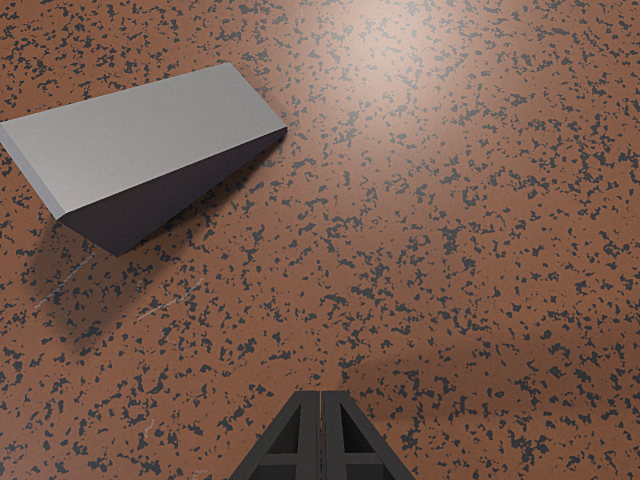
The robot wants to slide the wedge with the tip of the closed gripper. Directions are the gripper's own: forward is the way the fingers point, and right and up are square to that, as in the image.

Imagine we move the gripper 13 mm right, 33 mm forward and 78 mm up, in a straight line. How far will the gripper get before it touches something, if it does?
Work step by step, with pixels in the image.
Path of the gripper's tip: [320, 415] to [370, 37]
Height above the table: 7 mm to 11 mm
Nothing is in the way.
Answer: All the way

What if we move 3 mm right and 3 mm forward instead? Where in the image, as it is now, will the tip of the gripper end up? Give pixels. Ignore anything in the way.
[333, 408]
